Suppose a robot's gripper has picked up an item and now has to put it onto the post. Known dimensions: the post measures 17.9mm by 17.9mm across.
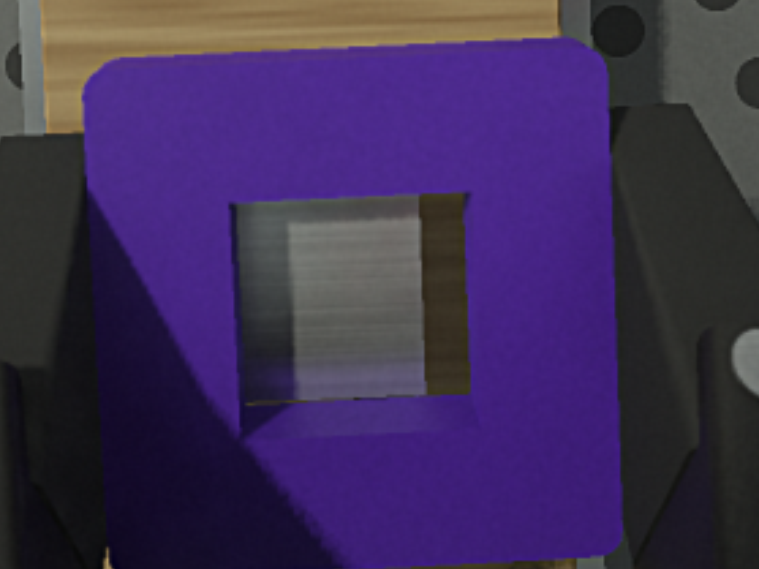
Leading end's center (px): (353, 288)
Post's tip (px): (313, 293)
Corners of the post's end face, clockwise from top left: (200, 190), (418, 182), (425, 395), (209, 404)
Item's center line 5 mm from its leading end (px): (355, 315)

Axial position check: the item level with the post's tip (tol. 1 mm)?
Yes
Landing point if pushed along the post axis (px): (353, 287)

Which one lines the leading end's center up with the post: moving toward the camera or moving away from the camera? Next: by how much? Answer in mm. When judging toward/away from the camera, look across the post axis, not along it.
0 mm

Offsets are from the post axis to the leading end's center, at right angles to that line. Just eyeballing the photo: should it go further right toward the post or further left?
It should go further left.

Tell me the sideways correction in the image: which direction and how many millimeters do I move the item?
Left, 3 mm

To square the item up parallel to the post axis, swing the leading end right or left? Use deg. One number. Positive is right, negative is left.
0.2

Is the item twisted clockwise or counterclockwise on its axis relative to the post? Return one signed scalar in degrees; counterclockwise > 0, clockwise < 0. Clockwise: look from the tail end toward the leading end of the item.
0.5

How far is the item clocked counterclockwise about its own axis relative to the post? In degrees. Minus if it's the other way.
0.5
